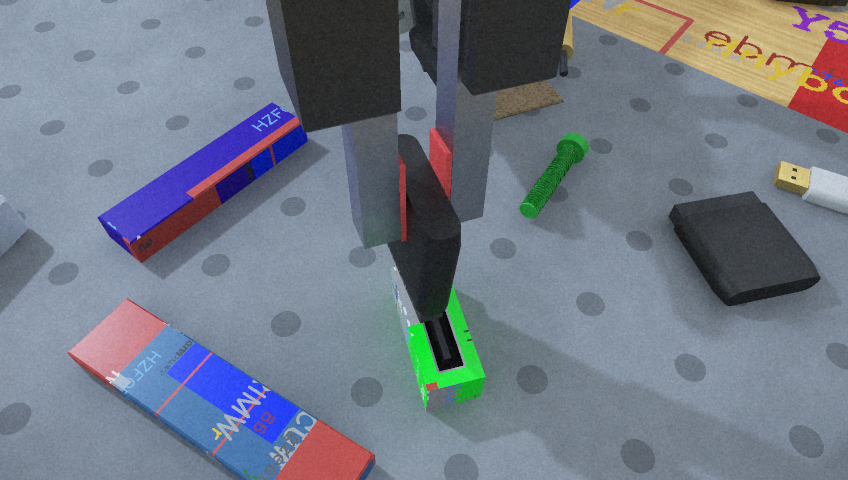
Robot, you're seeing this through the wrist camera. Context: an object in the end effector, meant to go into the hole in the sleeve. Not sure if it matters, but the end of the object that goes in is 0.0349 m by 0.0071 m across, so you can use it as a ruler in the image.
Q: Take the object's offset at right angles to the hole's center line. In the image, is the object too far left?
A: Yes
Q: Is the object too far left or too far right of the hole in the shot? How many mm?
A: Left, 8.4 mm
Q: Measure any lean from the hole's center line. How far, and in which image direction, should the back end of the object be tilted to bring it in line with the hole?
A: 3° to the left
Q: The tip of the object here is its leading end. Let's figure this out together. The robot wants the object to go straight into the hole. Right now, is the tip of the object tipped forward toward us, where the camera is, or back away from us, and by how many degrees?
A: Back away from us, 2 degrees.
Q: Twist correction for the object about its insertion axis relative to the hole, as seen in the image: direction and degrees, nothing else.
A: clockwise 6°
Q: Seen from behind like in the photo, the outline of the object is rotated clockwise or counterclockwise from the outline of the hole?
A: counterclockwise
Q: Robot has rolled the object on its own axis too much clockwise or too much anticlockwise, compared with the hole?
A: anticlockwise
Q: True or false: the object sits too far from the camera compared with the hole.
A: True
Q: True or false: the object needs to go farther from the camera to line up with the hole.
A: False
